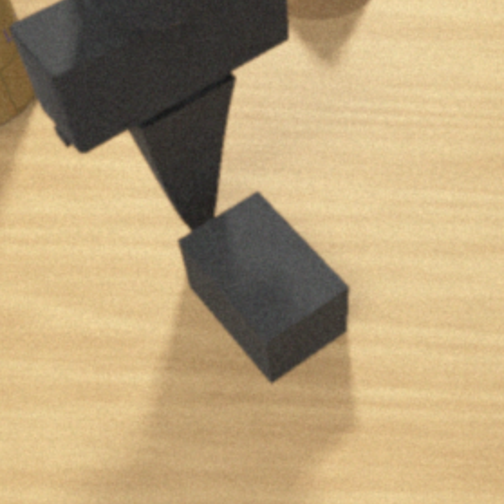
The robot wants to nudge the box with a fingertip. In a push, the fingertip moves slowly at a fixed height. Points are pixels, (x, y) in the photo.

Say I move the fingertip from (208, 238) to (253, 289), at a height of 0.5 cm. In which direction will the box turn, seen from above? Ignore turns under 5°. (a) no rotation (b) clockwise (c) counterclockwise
a
